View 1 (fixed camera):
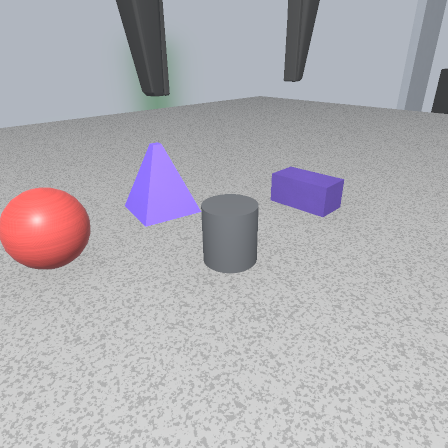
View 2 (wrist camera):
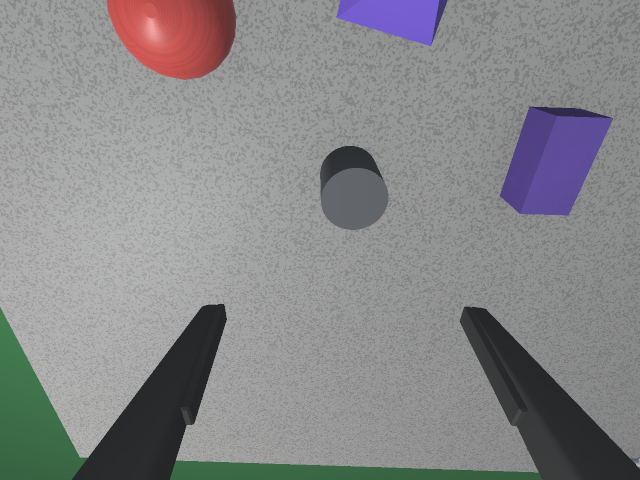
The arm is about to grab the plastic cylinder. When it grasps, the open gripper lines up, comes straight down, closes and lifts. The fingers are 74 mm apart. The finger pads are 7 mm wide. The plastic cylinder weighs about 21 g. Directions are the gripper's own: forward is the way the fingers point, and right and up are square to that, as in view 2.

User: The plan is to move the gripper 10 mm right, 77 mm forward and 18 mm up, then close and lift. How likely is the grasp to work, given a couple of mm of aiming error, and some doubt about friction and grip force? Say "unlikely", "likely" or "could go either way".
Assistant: likely

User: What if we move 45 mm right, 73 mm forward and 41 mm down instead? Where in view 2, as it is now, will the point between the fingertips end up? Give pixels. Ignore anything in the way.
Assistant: [410, 277]

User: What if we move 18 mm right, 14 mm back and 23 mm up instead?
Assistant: [427, 281]

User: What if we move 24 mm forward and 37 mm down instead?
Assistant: [335, 336]

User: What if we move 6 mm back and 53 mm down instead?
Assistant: [337, 426]

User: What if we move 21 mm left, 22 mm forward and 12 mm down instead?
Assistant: [285, 293]

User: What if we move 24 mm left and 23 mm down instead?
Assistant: [271, 360]

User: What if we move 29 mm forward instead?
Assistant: [339, 260]
